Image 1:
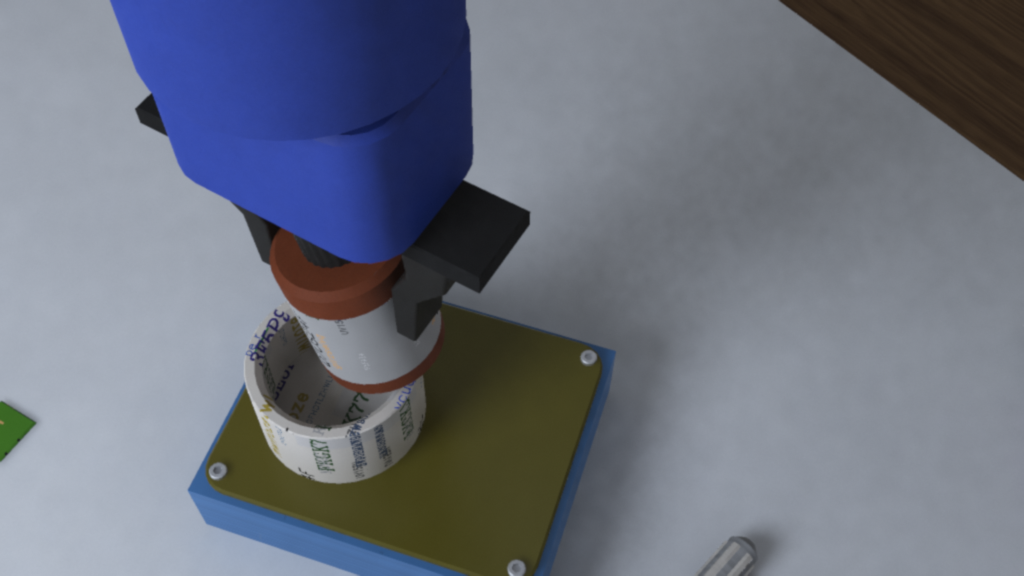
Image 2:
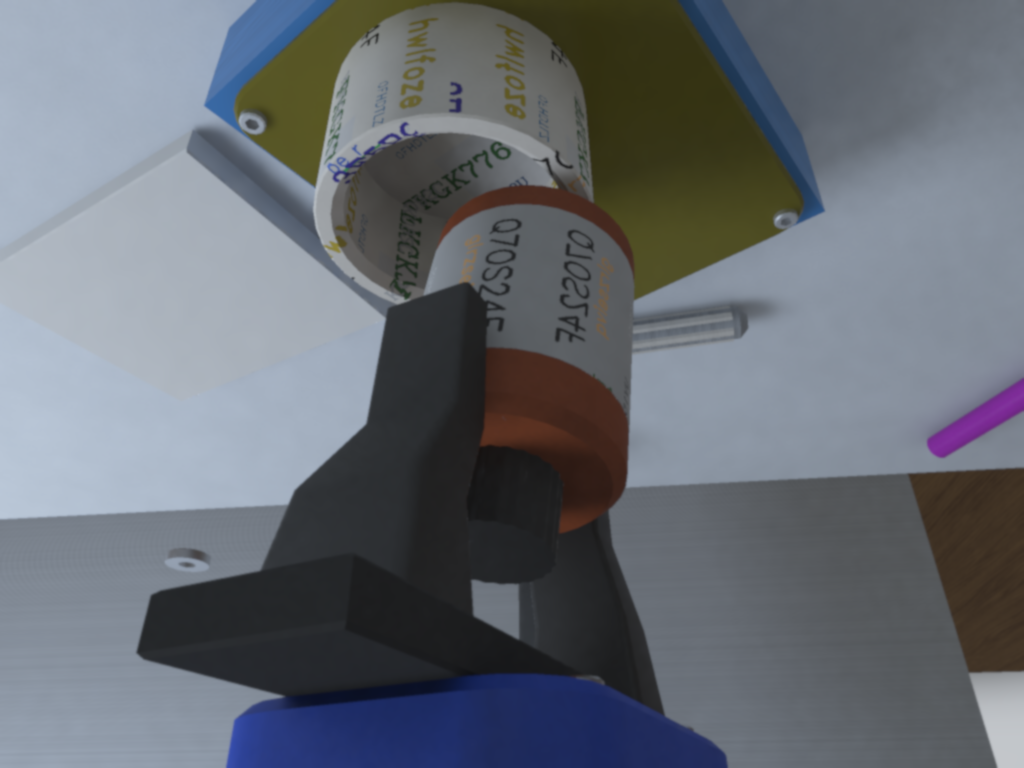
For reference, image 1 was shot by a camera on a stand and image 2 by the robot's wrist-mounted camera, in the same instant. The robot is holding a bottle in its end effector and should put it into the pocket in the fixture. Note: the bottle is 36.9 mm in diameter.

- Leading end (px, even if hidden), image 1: [384, 342]
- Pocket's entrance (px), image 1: [332, 359]
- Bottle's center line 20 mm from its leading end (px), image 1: [366, 303]
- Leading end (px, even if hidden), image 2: [535, 261]
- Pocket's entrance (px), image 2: [455, 231]
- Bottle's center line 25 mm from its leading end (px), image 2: [520, 359]
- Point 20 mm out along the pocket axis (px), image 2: [450, 316]
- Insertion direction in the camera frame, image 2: [0.00, -0.85, 0.53]
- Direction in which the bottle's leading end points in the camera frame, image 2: [0.13, -0.77, 0.63]
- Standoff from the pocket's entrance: 3.0 mm
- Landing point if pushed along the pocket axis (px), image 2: [535, 249]
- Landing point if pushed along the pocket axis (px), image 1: [385, 347]
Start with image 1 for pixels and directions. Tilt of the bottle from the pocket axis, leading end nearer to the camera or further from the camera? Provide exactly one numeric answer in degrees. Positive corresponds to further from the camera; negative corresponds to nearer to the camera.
-5
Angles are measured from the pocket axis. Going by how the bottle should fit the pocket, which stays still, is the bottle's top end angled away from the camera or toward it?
The top end is angled 5 degrees away from the camera.
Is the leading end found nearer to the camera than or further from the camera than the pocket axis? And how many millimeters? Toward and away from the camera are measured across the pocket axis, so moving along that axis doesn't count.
Further, 0.2 mm
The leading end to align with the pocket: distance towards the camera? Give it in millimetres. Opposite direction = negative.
+0.2
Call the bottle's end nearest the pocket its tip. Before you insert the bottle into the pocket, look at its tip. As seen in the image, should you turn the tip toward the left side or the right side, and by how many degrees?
The left side, 9 degrees
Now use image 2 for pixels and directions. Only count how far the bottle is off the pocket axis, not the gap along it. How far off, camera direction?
4.5 mm too far from the camera.
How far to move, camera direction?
4.5 mm toward the camera.
